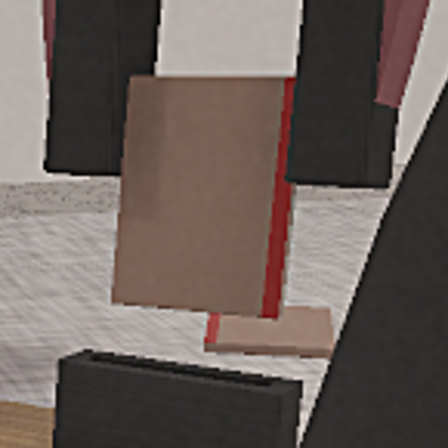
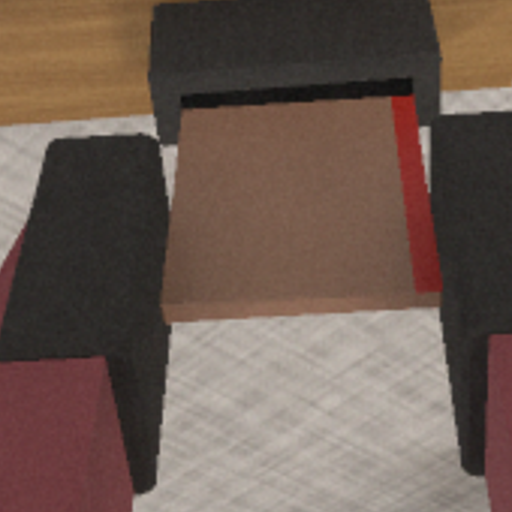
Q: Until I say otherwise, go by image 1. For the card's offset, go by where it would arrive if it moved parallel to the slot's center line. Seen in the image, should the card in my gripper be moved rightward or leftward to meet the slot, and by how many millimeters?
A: Leftward, 1.5 mm
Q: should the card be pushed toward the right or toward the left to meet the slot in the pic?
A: toward the left
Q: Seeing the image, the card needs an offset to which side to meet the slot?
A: The left
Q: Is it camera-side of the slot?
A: No.
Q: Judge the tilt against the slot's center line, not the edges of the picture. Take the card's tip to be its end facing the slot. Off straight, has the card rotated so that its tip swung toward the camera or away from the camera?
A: Toward the camera
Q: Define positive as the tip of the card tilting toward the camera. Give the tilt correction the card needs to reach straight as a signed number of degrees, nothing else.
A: -6
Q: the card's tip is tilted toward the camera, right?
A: yes
